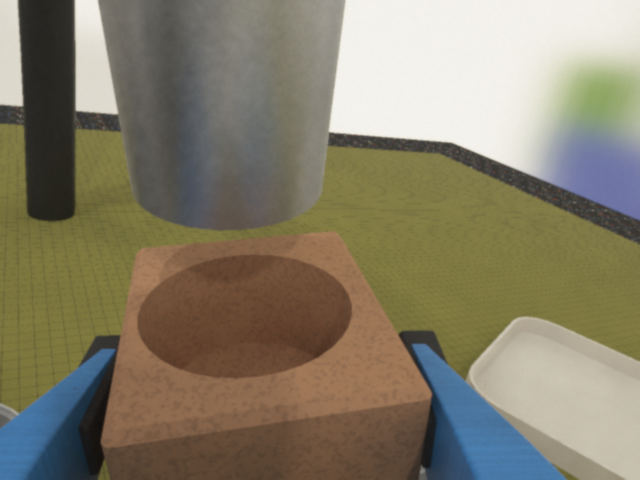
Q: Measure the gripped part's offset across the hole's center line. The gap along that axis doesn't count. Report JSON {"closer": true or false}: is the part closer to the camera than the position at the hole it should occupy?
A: {"closer": false}
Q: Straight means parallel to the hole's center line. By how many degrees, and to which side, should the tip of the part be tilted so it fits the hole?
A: 2° to the right
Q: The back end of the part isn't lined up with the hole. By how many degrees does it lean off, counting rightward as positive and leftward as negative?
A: +2°
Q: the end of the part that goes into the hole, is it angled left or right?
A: left
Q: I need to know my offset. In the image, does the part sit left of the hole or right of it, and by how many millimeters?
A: Left of it, 2.4 mm
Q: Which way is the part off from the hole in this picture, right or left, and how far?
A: Left, 2.4 mm
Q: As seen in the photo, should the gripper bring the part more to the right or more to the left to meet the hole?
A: It should bring it more to the right.
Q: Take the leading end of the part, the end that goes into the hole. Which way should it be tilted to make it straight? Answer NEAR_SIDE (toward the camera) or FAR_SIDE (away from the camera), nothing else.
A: NEAR_SIDE
